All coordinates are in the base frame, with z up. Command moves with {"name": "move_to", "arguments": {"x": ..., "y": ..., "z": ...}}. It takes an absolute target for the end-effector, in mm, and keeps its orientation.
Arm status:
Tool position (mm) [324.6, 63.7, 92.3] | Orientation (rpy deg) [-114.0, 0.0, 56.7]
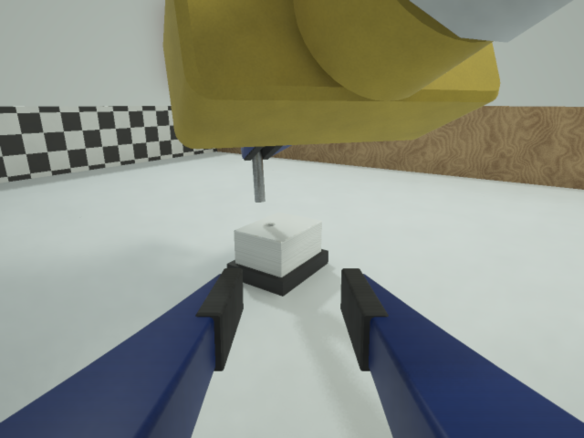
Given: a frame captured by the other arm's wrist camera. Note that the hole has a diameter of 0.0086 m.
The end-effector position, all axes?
[324.6, 63.7, 92.3]
